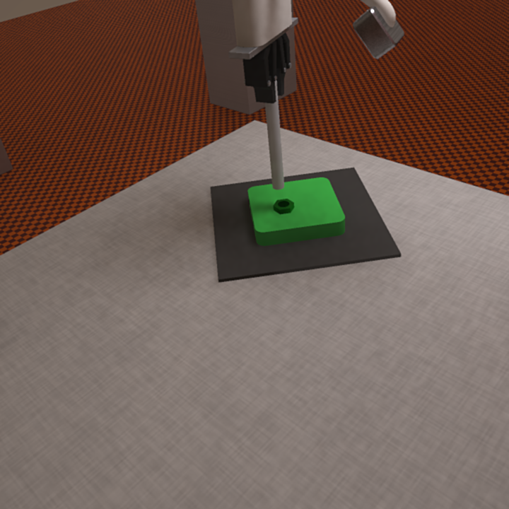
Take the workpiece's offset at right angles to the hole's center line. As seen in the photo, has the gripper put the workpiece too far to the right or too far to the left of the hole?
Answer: It has put it too far to the left.
